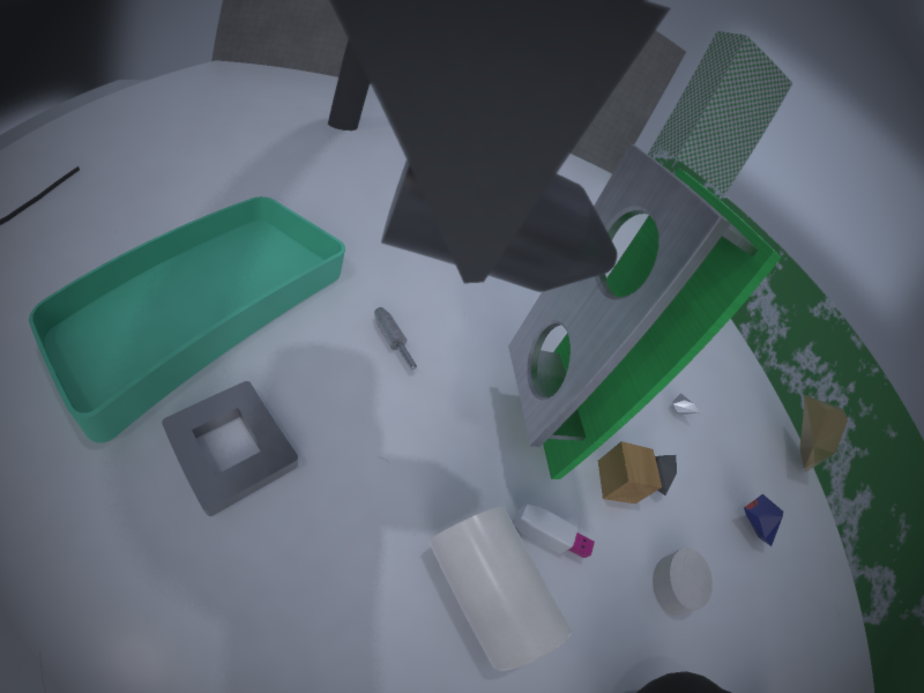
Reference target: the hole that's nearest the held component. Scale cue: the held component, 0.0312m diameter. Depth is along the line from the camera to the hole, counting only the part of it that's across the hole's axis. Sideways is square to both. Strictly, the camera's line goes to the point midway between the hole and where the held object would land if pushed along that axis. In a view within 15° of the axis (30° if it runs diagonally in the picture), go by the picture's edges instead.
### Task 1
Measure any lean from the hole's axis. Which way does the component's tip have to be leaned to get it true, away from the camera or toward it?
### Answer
Away
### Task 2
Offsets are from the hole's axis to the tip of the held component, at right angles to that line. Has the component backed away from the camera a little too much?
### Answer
No
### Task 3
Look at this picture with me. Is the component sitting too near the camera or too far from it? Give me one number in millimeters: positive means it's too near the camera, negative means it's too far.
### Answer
+17.4 mm
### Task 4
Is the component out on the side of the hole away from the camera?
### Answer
No
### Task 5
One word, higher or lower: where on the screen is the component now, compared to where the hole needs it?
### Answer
lower
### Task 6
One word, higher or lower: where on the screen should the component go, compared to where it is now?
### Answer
higher
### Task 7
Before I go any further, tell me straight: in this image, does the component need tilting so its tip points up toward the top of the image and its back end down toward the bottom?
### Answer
Yes
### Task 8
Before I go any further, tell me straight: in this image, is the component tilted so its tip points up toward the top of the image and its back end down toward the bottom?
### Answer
No
